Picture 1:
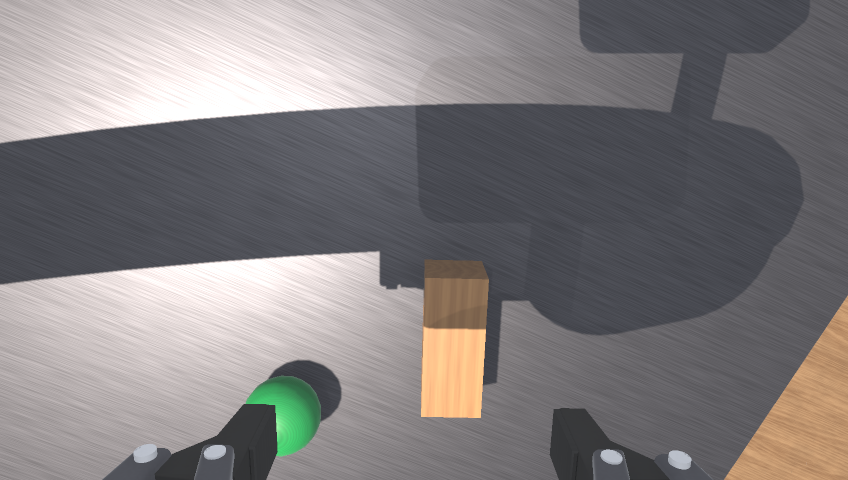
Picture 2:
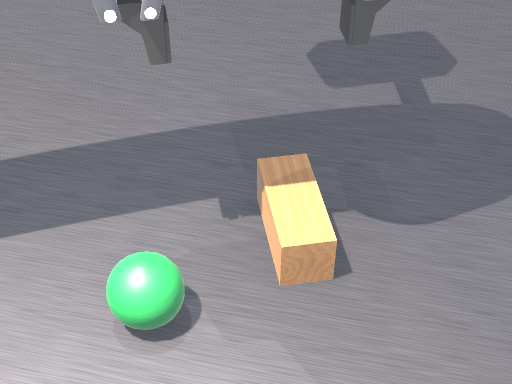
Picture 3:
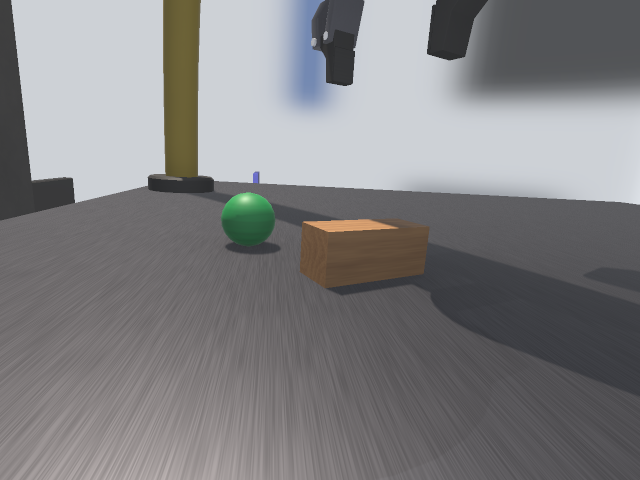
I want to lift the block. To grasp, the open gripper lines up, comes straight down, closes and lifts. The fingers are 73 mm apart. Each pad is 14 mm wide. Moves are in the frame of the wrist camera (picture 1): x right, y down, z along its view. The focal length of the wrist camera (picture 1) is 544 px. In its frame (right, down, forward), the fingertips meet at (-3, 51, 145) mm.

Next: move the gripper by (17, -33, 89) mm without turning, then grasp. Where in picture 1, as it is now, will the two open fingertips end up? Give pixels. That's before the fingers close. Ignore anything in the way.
(372, 279) and (541, 282)

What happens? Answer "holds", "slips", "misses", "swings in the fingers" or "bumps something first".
holds
